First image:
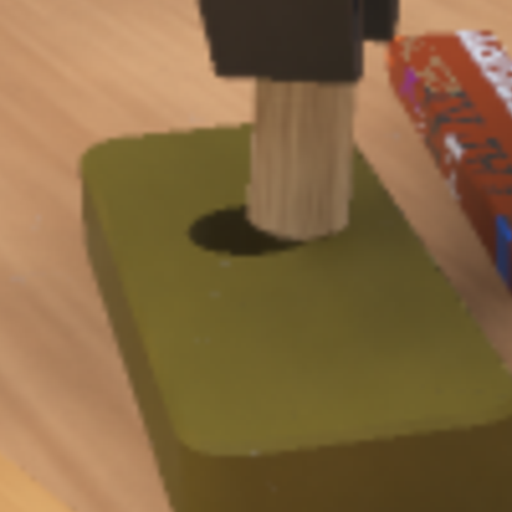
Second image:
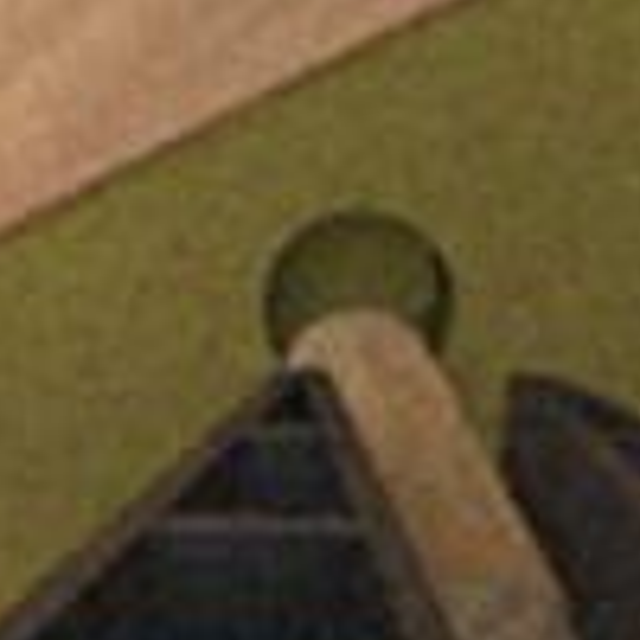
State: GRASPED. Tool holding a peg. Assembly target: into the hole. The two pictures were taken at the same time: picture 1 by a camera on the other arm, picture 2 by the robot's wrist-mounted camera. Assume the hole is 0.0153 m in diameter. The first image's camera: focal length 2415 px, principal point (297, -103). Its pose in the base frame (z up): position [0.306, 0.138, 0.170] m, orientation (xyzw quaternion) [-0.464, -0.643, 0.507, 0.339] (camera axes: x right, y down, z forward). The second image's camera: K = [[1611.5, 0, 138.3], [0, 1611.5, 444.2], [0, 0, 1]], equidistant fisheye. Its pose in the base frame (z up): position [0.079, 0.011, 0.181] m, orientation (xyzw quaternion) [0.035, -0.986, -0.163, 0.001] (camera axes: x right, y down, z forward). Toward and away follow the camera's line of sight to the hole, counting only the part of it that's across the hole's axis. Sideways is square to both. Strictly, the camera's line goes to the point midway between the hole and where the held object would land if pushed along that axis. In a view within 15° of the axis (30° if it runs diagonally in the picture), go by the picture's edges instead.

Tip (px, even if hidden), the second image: (356, 379)
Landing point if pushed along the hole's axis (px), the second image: (354, 374)
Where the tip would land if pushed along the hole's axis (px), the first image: (298, 233)
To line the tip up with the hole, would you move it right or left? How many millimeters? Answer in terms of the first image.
Left, 5.4 mm
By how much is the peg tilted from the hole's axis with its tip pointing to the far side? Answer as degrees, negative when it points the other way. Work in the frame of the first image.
-1
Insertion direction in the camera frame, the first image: [0.03, 0.97, 0.26]
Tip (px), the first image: (297, 222)
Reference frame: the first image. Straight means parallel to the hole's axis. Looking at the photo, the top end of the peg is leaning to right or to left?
right
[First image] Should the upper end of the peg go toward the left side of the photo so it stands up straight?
Yes
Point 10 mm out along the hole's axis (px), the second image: (376, 337)
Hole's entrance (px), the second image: (359, 304)
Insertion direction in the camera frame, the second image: [0.01, -0.32, 0.95]
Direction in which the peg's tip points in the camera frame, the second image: [-0.03, -0.39, 0.92]
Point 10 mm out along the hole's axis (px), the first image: (249, 149)
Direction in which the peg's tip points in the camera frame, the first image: [-0.05, 0.97, 0.24]
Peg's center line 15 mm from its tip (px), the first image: (304, 101)
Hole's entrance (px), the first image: (252, 229)
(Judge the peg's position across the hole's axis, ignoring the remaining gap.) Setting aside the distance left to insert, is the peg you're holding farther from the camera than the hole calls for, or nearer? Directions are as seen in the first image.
Nearer
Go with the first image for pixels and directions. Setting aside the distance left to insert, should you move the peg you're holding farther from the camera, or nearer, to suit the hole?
Farther
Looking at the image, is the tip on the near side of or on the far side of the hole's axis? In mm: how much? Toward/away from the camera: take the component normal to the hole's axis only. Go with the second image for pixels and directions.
Far side, 5.0 mm
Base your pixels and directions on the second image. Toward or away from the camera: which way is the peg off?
Away from the camera
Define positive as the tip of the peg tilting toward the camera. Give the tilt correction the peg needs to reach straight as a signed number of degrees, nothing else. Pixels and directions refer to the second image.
-5
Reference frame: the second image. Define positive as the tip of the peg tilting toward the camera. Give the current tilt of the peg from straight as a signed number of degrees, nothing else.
5
